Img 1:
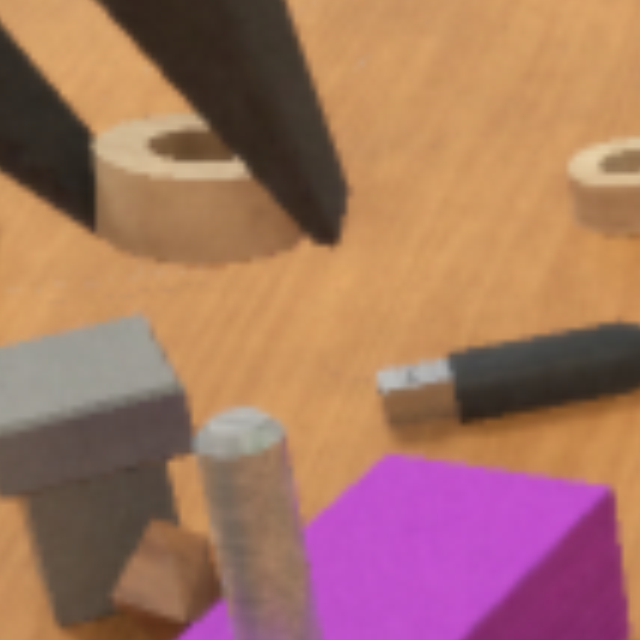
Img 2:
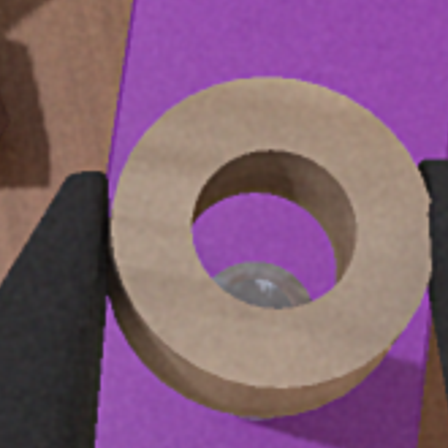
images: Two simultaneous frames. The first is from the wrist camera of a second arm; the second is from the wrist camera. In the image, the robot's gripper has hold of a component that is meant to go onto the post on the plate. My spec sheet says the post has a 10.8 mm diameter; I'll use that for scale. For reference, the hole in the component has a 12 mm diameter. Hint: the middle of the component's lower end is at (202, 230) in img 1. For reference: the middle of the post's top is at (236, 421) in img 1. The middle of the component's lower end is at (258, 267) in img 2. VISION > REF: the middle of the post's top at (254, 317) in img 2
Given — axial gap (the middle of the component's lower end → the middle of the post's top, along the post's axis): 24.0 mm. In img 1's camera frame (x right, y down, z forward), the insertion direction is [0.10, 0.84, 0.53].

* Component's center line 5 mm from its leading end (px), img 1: (201, 187)
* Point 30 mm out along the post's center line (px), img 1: (189, 180)
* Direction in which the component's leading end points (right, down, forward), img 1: [-0.05, 0.88, 0.47]
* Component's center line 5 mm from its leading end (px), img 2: (266, 248)
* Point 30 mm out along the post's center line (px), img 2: (252, 253)
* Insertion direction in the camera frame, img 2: [0.00, 0.23, 0.97]
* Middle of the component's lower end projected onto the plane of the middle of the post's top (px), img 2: (259, 317)
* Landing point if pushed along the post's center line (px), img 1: (239, 421)

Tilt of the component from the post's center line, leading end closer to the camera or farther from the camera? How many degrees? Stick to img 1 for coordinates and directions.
Closer, 1.8°

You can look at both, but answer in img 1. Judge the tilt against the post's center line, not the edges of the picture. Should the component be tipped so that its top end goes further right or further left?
left

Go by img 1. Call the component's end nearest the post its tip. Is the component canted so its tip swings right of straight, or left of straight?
Left

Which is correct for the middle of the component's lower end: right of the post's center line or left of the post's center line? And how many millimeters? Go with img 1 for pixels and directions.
Right, 0.4 mm

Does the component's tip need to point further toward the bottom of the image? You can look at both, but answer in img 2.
No

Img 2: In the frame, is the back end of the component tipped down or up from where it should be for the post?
up
